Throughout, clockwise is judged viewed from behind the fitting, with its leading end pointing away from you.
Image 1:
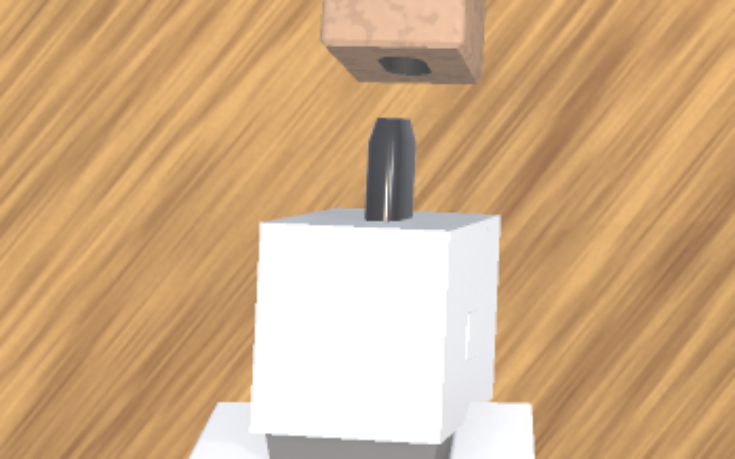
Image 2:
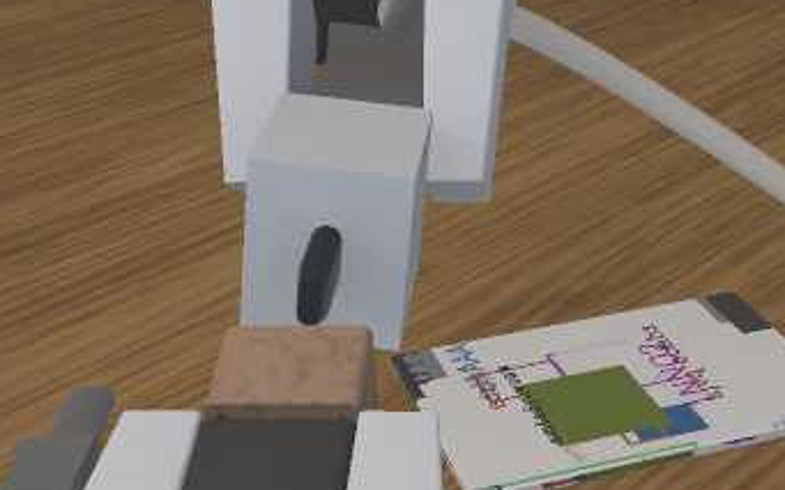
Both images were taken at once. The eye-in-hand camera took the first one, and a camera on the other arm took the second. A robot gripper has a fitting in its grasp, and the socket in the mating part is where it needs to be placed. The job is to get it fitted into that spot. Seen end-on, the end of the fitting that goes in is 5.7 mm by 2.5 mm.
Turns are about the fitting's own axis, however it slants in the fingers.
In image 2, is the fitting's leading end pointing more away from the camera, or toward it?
toward
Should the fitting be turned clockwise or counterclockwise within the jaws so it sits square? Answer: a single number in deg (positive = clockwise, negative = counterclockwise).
7
